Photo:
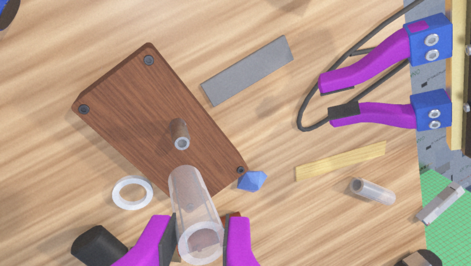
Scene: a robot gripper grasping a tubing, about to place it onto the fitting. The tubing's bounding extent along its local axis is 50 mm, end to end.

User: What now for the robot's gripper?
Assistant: Tilt the tubing's tail end 10° further from the camera, pivoting on its leading end. Shift the tubing 2.8 mm to the right and 5.6 mm nearer to the camera. Then slide it straight on.
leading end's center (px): (184, 180)
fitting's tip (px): (182, 143)
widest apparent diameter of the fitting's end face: 15 px
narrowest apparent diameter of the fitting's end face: 13 px
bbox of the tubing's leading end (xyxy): [168, 164, 201, 195]
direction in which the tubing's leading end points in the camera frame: [-0.28, -0.25, 0.93]
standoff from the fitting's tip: 26.9 mm
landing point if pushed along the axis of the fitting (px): (179, 153)
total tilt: 10°
